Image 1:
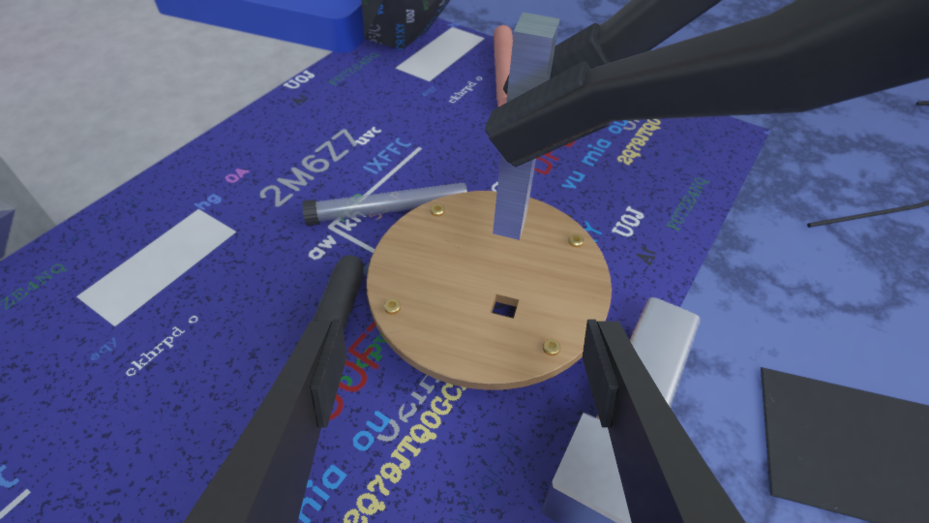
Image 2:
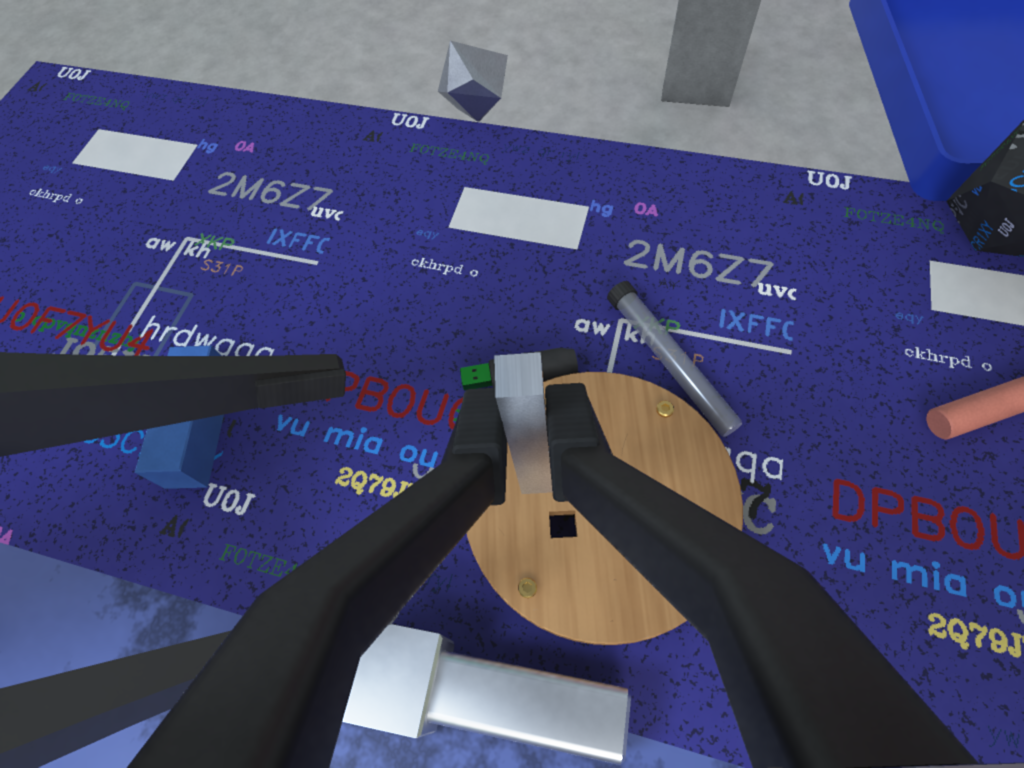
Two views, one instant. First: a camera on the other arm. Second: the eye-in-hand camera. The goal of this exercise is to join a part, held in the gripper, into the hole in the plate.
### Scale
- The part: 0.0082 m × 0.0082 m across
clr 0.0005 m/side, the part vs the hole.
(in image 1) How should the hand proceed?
Shift the part 1.2 mm right and 7.8 mm farther from the camera. Then guide it straight in.
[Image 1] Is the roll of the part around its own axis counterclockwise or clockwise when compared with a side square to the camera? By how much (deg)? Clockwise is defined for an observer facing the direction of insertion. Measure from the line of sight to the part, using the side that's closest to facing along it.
8.0° clockwise
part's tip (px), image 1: (509, 227)
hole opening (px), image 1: (504, 306)
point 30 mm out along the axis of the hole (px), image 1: (510, 254)
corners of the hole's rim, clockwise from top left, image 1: (496, 293), (519, 299), (513, 318), (489, 312)
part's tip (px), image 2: (536, 478)
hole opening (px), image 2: (562, 524)
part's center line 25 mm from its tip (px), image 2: (530, 447)
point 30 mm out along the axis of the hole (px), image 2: (564, 499)
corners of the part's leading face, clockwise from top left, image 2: (520, 464), (550, 462), (552, 492), (521, 494)
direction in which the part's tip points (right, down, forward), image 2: [0.08, 0.42, 0.90]
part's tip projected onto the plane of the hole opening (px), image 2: (540, 525)
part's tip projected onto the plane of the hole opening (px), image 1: (499, 322)
